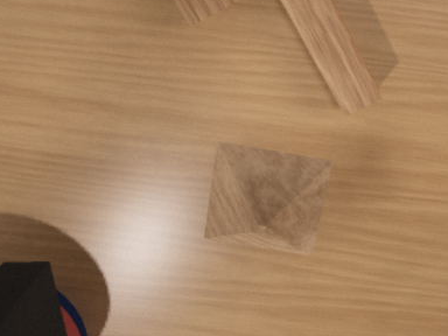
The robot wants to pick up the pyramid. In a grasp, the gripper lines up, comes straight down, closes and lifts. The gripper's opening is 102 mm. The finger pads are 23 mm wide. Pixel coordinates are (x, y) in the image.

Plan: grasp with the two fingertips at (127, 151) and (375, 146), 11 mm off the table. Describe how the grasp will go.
The fingers miss it, and close on air.
